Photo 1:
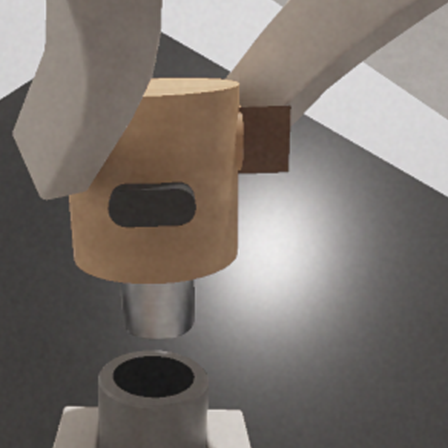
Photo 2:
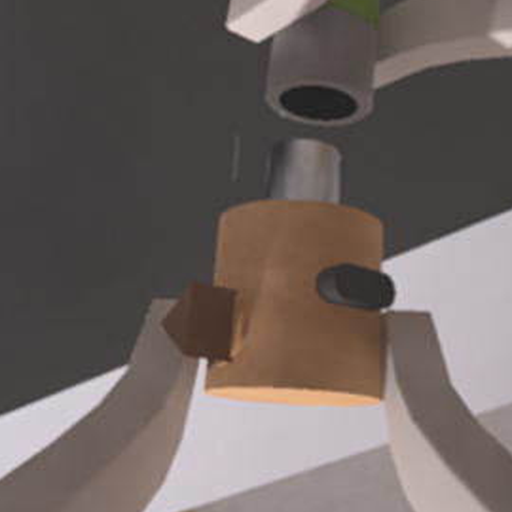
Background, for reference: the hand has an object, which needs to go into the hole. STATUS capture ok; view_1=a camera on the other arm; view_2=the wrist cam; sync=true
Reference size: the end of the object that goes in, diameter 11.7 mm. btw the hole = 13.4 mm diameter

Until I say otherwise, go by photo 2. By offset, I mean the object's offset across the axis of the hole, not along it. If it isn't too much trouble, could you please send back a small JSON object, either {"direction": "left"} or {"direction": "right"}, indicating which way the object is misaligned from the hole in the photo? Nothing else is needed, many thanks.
{"direction": "left"}
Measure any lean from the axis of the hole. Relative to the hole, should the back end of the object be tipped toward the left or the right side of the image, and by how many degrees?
Toward the left side, 4 degrees
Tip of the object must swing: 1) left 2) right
2
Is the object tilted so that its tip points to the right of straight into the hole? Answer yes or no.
no
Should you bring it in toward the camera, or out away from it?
In toward the camera
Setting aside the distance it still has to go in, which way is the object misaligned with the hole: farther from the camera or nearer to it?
Farther
